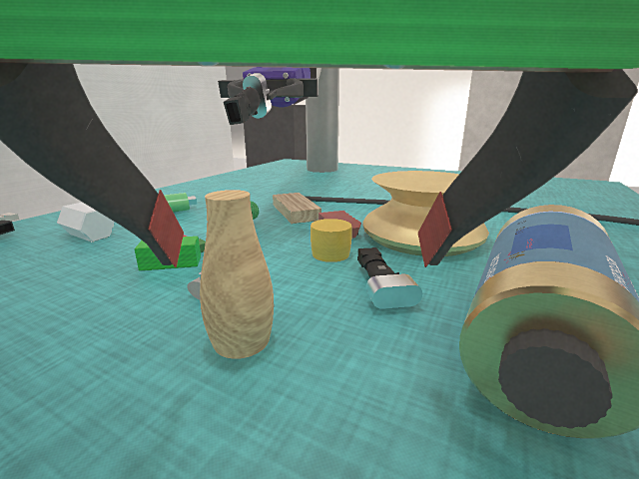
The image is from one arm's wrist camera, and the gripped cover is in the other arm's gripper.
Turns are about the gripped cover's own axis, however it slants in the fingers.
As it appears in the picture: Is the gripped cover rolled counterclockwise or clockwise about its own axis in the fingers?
Counterclockwise
